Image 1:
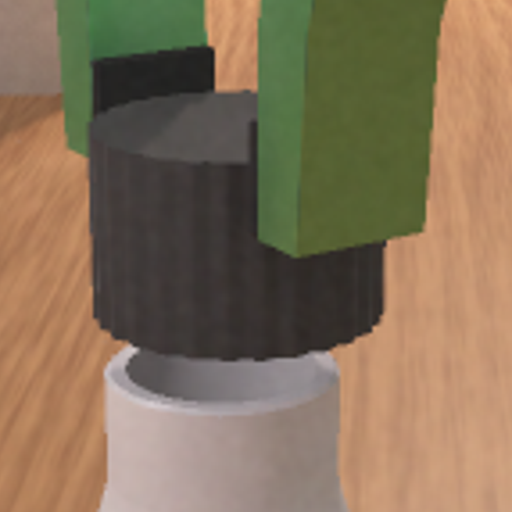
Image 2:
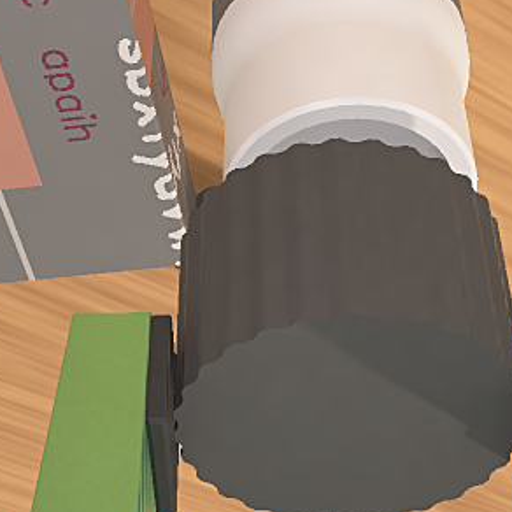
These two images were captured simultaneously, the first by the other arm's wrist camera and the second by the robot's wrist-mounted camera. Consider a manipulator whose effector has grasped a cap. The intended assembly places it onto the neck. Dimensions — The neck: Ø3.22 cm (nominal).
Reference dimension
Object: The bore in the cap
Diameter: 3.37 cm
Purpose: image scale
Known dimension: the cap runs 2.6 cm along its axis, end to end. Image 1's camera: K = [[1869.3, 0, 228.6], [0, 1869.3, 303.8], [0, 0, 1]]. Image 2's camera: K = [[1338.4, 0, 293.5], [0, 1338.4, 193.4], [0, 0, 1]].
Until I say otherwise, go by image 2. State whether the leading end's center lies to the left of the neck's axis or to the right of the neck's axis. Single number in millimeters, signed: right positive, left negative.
-2
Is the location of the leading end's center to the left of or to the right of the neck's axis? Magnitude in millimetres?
2 mm left
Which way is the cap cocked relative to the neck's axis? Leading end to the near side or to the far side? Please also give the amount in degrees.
0°
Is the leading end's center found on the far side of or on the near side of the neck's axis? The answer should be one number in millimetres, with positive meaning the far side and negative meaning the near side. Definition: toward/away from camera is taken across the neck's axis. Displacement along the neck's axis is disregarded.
1
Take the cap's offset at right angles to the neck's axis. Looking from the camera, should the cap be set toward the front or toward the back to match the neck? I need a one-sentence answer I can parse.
It should be set toward the front.
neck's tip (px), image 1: [222, 366]
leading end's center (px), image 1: [238, 309]
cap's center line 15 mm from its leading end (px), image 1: [237, 202]
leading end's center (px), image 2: [339, 254]
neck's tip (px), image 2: [350, 196]
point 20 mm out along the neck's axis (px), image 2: [360, 318]
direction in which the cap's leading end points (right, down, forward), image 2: [-0.03, -0.71, 0.70]
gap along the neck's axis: 8 mm
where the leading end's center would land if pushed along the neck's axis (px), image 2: [336, 205]
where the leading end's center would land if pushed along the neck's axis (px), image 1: [239, 367]
